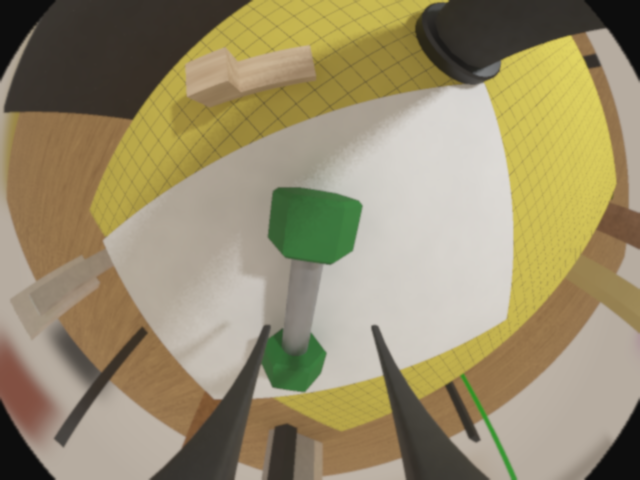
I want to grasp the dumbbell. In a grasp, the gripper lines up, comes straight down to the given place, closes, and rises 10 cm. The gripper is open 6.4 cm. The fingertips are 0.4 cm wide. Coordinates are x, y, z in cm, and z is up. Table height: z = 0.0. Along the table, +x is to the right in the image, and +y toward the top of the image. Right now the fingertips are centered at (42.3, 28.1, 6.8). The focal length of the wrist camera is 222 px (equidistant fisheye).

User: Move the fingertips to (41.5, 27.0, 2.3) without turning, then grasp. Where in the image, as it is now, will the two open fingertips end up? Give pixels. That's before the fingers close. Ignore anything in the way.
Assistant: (273, 301) and (349, 302)

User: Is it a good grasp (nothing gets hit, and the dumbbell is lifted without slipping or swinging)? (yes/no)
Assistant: yes

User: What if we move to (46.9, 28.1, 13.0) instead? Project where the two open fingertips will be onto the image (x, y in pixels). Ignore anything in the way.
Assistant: (353, 416) and (477, 390)

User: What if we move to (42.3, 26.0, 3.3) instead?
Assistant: (281, 318) and (360, 318)

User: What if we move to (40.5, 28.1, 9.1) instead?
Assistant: (234, 348) and (346, 353)

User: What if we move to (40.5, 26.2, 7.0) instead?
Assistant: (248, 345) and (341, 349)

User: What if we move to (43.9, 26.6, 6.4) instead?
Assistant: (297, 339) and (389, 336)

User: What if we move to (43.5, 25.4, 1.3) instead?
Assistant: (299, 310) and (369, 309)

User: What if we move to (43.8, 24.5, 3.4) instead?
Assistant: (301, 332) and (376, 331)
